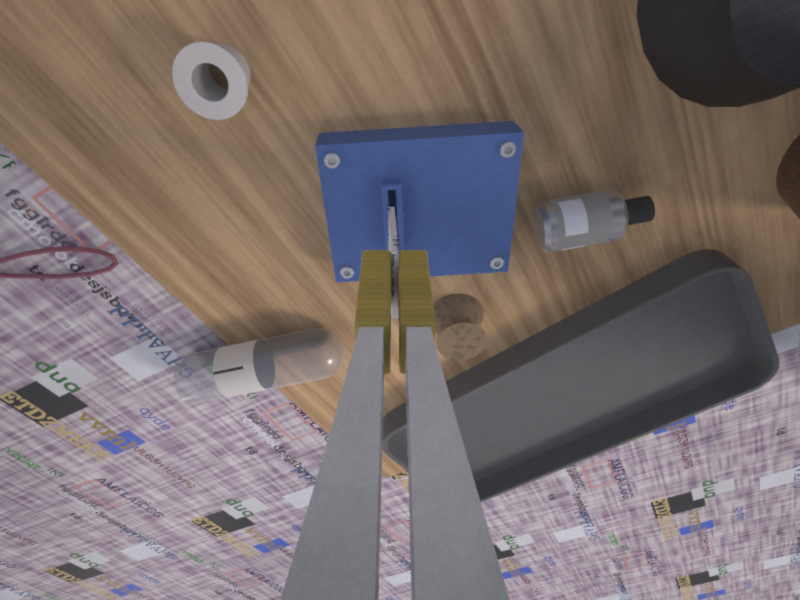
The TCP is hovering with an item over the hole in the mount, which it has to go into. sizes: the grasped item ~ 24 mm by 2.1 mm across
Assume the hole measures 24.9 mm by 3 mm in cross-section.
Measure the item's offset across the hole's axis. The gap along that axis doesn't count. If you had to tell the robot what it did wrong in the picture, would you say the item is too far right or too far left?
I'd say it's too far left.
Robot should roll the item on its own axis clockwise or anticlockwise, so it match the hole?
anticlockwise
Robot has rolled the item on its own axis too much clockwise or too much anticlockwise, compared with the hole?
clockwise
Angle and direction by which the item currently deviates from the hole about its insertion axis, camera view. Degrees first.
3° clockwise
